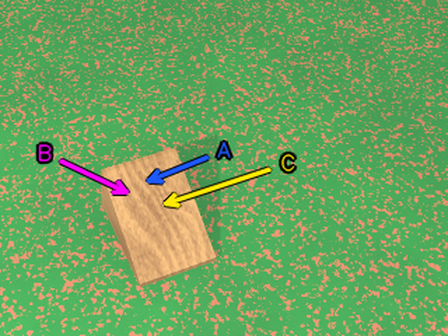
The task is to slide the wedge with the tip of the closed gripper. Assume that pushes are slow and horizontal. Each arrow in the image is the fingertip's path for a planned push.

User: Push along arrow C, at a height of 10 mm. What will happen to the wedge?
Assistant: It slides along with almost no turn.
